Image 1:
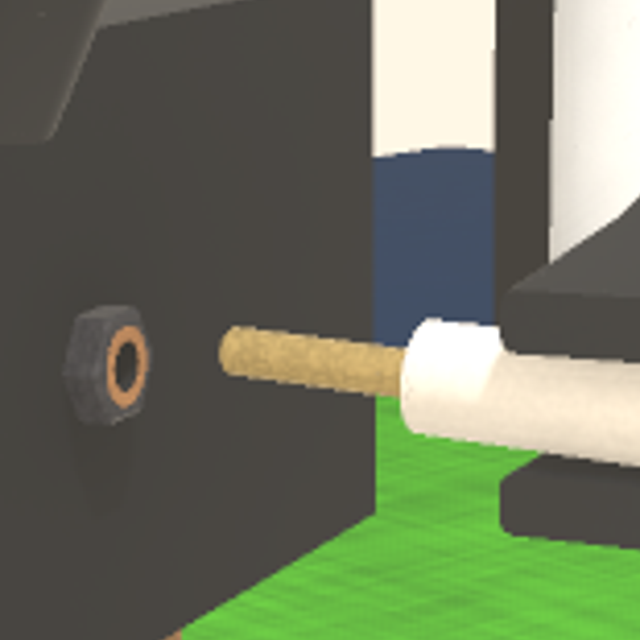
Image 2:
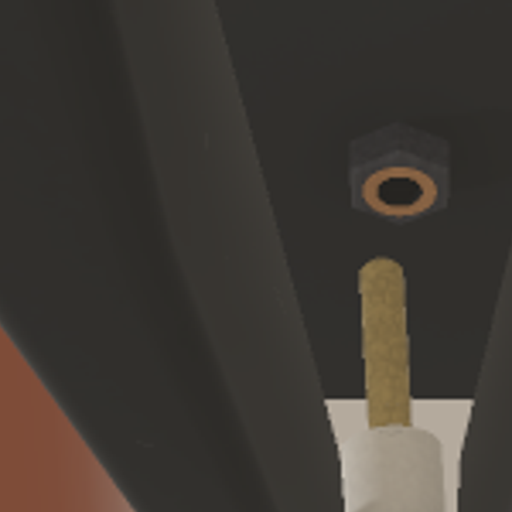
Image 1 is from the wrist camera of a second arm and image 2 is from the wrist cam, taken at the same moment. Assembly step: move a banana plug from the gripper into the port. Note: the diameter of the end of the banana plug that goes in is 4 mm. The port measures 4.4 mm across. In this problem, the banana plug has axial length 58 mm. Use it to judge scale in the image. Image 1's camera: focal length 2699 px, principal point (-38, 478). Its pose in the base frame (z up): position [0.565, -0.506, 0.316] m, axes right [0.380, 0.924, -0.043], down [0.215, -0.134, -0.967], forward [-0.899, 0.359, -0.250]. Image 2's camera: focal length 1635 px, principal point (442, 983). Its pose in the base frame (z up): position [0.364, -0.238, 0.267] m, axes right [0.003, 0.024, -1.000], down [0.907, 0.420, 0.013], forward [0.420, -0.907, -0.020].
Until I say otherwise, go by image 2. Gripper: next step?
Swing the banana plug's tail end 2° left, pivoting on its tip. Move the banana plug 1.8 mm right and 1.5 mm away from the camera. Then push it straight in.

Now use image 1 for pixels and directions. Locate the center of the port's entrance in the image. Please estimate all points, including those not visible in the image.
(126, 366)

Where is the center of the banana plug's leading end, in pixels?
(226, 349)

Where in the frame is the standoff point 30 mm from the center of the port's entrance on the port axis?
(458, 395)

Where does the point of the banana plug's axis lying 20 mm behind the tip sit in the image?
(447, 379)

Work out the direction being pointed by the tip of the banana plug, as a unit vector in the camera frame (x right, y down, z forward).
[-0.83, -0.15, 0.54]

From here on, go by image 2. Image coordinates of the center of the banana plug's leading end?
(381, 266)

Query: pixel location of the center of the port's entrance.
(399, 191)

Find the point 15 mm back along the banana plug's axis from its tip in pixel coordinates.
(389, 419)

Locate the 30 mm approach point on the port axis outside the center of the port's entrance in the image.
(403, 487)

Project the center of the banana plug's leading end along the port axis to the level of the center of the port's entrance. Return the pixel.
(380, 181)

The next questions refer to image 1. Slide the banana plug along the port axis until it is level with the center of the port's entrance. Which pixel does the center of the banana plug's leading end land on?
(134, 342)

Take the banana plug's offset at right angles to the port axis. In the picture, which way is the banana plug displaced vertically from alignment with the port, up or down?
Up

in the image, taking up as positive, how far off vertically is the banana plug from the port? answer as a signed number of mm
+2.1 mm

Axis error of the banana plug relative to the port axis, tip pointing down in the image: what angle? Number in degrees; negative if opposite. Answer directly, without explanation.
-3
